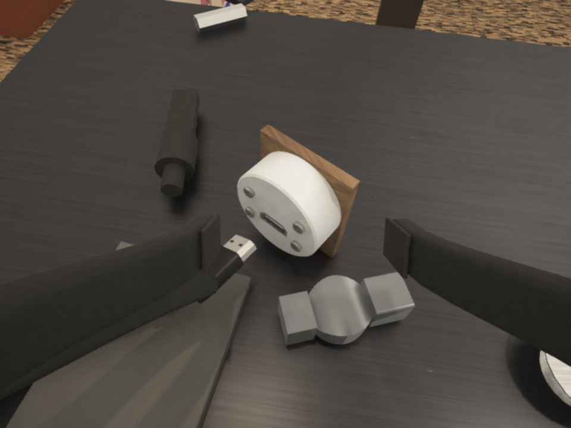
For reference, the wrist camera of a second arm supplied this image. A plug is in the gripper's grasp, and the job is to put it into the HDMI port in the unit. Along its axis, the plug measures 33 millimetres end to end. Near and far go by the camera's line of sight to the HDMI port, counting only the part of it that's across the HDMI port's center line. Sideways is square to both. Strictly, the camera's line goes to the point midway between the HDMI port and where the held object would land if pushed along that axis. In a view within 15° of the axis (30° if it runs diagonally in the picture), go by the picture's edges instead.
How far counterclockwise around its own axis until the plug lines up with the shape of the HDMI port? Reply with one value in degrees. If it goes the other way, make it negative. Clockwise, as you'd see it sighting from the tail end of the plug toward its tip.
-28
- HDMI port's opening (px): [273, 223]
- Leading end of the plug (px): [245, 240]
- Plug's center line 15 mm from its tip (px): [220, 263]
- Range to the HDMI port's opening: 17.7 cm
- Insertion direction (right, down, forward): [0.64, -0.61, 0.46]
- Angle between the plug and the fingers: 22 deg
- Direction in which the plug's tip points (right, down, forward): [0.64, -0.61, 0.47]
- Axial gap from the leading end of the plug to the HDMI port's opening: 16.3 mm
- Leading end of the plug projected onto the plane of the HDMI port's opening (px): [269, 218]
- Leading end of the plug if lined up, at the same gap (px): [249, 245]
